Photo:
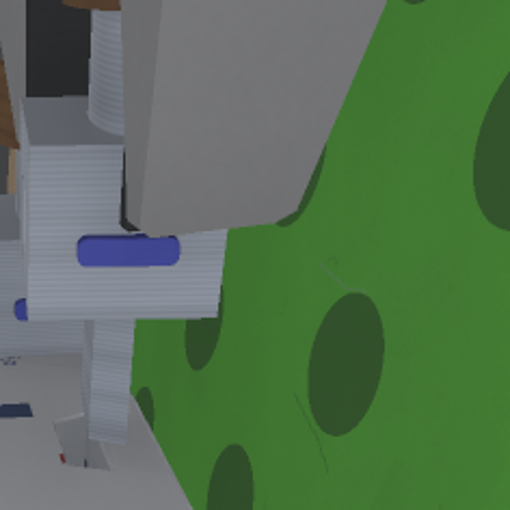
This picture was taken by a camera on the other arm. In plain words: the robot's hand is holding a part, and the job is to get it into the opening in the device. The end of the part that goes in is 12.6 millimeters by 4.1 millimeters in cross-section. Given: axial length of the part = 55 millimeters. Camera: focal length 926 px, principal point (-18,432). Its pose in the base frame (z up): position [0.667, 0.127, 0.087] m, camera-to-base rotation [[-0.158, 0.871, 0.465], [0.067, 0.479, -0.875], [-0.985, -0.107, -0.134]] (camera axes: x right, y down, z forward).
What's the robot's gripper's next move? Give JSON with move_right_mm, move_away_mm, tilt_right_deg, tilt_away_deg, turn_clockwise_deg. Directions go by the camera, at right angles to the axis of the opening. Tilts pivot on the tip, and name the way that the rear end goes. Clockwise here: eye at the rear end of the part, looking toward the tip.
{"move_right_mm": -2.3, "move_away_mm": -0.5, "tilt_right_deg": 0, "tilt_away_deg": 0, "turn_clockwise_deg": -6}

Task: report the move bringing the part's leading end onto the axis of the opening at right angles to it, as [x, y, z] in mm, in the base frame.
[0.4, 0.0, 2.4]

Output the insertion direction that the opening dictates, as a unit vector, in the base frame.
[0.98, -0.03, -0.17]

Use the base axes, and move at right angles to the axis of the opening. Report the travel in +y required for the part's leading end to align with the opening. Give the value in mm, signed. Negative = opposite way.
0.0

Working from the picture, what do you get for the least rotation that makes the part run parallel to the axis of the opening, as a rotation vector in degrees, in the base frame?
[0, 0, 0]

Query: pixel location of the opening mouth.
(80,440)

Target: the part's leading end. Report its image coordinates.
(101,418)

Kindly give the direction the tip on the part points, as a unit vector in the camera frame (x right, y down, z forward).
[0.02, 0.86, 0.52]

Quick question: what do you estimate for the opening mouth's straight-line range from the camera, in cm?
11.2 cm

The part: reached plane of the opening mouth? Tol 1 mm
No

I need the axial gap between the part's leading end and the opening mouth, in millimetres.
2.9 mm

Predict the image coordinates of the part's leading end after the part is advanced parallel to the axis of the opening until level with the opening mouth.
(99,439)

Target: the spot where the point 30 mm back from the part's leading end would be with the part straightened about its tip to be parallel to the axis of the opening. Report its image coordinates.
(117,164)
